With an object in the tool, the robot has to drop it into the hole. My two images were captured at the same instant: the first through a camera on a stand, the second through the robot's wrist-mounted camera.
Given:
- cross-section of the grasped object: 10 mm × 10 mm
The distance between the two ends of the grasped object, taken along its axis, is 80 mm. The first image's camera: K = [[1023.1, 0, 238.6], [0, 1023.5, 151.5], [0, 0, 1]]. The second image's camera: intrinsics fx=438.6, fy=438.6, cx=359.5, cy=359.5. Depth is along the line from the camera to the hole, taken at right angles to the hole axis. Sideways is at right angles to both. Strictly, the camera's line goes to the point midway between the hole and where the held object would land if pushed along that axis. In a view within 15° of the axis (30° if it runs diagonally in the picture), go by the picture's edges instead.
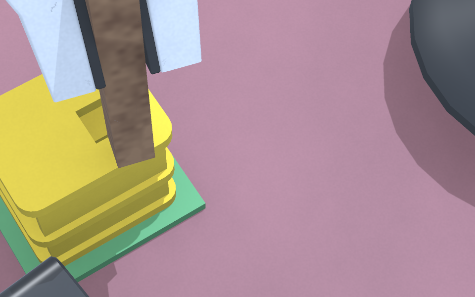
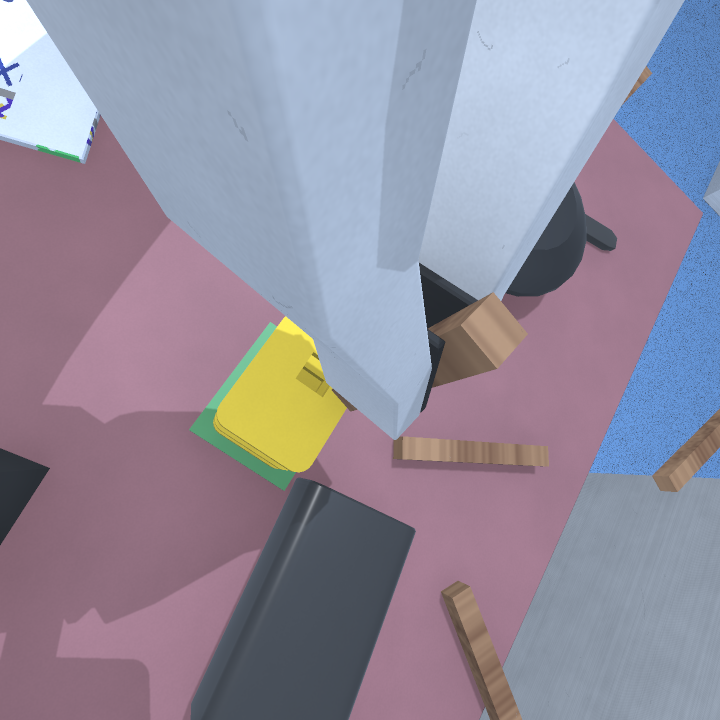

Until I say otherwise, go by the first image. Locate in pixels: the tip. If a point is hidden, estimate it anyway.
(131, 146)
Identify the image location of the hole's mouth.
(104, 117)
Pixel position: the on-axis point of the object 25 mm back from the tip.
(124, 99)
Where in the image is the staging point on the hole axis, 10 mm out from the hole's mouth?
(100, 98)
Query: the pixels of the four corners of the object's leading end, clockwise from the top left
(107, 135), (144, 125), (155, 157), (118, 168)
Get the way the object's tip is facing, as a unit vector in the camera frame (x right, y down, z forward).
[-0.03, 0.45, 0.89]
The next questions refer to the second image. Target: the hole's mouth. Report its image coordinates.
(318, 374)
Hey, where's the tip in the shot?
(350, 391)
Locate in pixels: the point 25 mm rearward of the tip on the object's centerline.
(377, 379)
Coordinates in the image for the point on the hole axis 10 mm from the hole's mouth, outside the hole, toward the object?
(325, 369)
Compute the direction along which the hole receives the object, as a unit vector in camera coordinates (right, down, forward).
[-0.34, 0.20, 0.92]
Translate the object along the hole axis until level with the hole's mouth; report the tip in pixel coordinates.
(348, 392)
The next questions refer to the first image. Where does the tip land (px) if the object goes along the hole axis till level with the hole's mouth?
(131, 150)
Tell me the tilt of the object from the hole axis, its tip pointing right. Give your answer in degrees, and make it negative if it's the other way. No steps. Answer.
0
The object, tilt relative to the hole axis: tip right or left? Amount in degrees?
0°
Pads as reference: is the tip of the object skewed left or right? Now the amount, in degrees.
0°
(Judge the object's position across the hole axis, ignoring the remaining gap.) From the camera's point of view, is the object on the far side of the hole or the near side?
The near side
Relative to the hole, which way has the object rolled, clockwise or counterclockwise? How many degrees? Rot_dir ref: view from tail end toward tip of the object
14° clockwise
